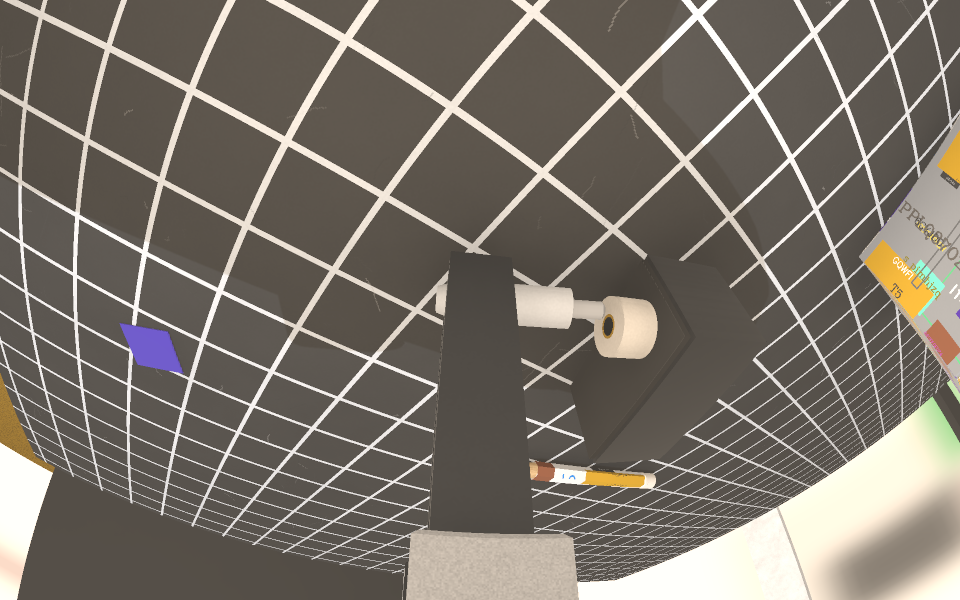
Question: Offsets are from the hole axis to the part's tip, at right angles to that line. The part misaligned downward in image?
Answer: No
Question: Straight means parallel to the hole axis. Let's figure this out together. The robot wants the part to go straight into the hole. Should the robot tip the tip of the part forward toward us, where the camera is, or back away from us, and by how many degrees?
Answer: Back away from us, 11 degrees.
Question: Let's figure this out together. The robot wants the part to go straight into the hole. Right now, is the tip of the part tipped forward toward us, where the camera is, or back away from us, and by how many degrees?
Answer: Forward toward us, 11 degrees.
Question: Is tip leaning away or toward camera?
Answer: toward
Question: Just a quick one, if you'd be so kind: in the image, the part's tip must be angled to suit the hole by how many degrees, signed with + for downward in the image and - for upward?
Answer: +2°
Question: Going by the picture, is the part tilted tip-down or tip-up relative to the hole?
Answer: tip-up
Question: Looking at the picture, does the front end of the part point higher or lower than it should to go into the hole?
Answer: higher
